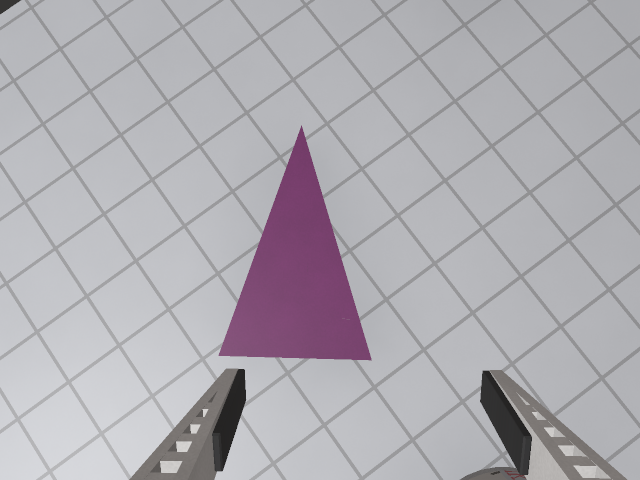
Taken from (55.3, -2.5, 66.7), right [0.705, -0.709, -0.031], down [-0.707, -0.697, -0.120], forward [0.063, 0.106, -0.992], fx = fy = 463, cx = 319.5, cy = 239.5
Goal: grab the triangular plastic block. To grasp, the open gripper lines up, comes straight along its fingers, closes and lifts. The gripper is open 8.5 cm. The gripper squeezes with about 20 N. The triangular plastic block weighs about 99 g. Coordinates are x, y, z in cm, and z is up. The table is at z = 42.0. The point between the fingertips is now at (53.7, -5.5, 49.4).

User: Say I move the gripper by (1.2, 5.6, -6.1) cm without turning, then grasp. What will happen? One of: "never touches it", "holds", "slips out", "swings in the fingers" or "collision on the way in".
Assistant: holds

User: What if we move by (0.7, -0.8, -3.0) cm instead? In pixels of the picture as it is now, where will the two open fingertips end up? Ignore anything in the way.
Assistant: (283, 371) and (483, 372)

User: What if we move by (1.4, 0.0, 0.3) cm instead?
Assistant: (272, 356) and (510, 357)

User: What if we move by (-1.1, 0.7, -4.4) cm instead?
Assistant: (235, 372) and (422, 373)

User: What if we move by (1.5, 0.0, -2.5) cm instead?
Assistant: (281, 347) and (485, 348)
